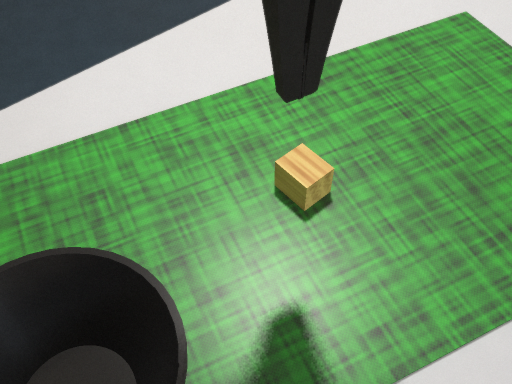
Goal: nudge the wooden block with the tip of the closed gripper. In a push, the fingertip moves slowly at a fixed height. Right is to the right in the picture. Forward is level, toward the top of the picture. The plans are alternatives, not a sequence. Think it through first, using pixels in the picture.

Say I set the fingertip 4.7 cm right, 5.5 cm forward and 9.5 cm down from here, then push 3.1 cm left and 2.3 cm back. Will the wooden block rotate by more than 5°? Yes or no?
Center of mass: [303, 176]
Path: [358, 150] to [312, 178]
Looking along the push, its line passes 0.5 cm left of the center of mass.
Pushing on the left turns it clockwise.
Answer: Yes

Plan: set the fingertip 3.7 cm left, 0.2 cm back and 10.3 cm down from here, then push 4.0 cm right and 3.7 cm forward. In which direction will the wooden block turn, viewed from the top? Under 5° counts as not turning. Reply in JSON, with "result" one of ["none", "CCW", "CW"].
Center of mass: [303, 176]
Path: [224, 231] to [290, 180]
Looking along the push, its line passes 0.7 cm left of the center of mass.
Pushing on the left turns it clockwise.
Answer: {"result": "CW"}

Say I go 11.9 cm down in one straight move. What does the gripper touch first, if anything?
Path of the gripper's tip: [296, 94] to [287, 243]
Height above the table: 10.8 cm to -1.1 cm
After 10.9 cm, a finger hits the table at [290, 238].
Answer: The table

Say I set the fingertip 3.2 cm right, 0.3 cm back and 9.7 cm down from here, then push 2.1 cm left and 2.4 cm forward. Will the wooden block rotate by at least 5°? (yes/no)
Center of mass: [303, 176]
Path: [344, 226] to [305, 193]
Looking along the push, its line passes 0.8 cm left of the center of mass.
Pushing on the left turns it clockwise.
Answer: yes
